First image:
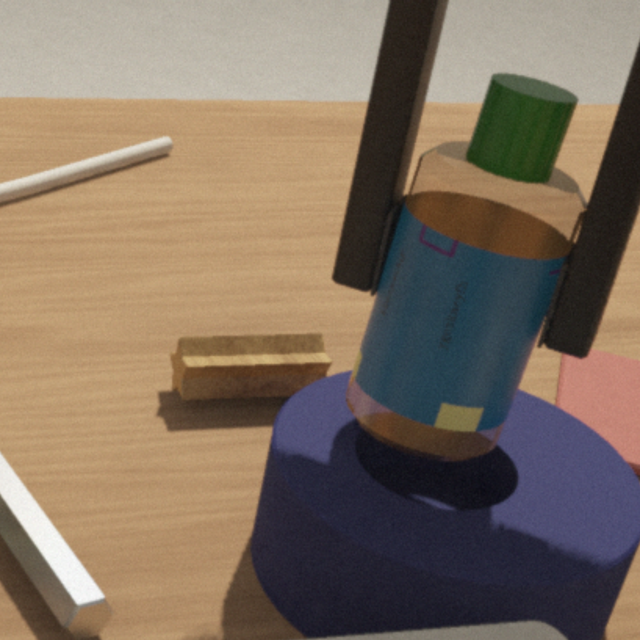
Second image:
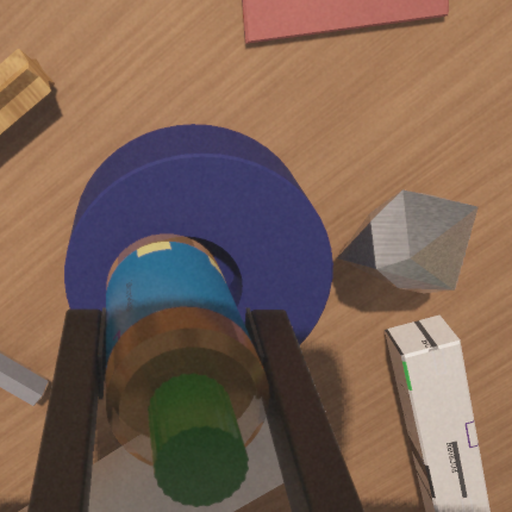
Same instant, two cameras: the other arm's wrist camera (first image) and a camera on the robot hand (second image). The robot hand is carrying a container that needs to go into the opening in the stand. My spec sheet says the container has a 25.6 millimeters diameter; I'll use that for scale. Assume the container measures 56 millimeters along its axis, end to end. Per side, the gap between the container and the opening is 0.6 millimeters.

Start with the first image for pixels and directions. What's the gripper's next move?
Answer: Tilt the container's back end 4° left and 6° toward the camera, pivoting on its leading end. Move the container 4.4 mm right and 3.6 mm toward the camera. Then push it straight in.
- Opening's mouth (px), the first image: [436, 460]
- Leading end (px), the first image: [417, 426]
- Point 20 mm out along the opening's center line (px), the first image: [466, 354]
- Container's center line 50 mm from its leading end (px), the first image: [520, 129]
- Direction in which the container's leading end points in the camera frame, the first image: [-0.20, 0.84, 0.50]
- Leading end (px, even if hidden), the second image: [163, 284]
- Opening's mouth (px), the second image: [184, 288]
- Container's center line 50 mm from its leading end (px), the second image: [194, 435]
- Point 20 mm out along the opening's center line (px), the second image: [191, 342]
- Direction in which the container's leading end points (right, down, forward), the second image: [-0.04, -0.25, 0.97]
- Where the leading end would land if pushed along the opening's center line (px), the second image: [163, 277]
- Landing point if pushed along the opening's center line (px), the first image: [413, 442]

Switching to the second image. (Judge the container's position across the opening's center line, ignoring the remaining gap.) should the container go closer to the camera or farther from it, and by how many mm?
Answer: farther from the camera, 3.5 mm

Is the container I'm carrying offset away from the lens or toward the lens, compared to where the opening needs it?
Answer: It's offset toward the lens.
